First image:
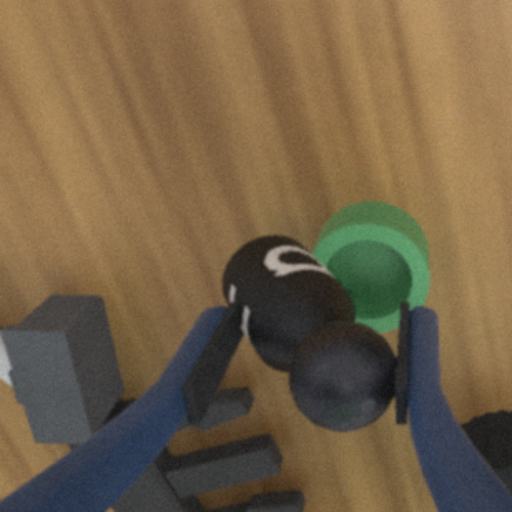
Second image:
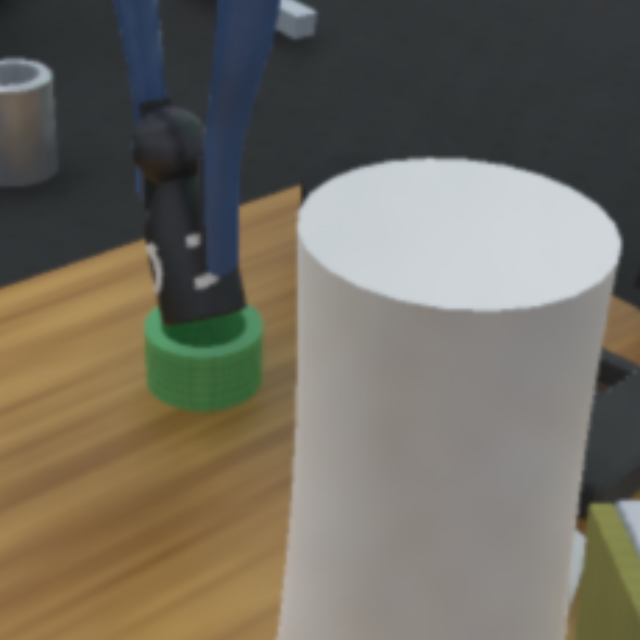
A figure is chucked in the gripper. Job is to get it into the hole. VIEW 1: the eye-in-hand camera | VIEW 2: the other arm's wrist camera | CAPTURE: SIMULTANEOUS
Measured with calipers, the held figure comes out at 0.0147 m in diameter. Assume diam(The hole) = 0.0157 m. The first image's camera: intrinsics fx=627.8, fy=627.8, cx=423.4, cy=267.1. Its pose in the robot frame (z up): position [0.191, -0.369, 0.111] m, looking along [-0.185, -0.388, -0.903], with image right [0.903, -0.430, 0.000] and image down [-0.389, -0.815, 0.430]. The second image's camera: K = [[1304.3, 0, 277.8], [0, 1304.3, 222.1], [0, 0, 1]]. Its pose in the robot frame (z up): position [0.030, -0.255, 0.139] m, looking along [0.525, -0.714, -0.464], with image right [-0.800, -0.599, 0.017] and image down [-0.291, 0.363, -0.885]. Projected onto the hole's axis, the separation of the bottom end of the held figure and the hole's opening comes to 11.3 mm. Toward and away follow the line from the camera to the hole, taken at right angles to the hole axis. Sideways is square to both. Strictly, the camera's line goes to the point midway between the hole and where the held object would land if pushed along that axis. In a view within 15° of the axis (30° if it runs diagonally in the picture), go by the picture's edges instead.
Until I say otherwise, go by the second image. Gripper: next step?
Tilt the figure's tail end 11 degrees right and 28 degrees to the near side, pivoting on its leading end. Move the figure 16 mm to the far side. Then push it straight in.
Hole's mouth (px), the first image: [368, 281]
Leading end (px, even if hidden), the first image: [268, 277]
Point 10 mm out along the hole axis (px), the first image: [363, 308]
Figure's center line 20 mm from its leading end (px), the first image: [316, 339]
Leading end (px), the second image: [205, 316]
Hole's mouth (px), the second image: [203, 324]
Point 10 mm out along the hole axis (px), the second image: [203, 276]
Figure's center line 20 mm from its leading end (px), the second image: [181, 200]
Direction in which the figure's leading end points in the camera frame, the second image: [0.20, 0.98, 0.00]
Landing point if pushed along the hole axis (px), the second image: [205, 373]
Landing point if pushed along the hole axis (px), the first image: [283, 248]
